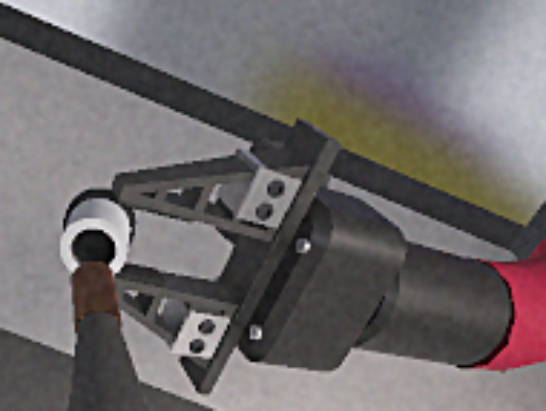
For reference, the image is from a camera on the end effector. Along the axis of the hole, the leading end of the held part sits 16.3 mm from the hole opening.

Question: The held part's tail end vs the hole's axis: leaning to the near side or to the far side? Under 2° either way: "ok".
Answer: Far side

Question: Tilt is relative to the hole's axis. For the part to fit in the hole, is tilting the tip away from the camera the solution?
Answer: Yes

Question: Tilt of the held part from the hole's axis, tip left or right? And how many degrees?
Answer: Left, 12°

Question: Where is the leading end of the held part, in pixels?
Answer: [92, 277]

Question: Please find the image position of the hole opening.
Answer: [93, 249]

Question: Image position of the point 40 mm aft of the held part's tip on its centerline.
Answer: [105, 393]

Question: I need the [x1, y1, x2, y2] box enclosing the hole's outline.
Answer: [73, 230, 114, 268]

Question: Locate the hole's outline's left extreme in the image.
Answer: [73, 244]

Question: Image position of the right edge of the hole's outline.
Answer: [113, 254]

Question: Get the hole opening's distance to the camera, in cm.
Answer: 19.2 cm

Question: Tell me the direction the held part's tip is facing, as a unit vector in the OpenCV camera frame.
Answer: [-0.17, -0.64, 0.75]

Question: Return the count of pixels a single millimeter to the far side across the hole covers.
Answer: 3.3

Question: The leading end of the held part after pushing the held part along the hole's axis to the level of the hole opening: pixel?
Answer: [98, 253]
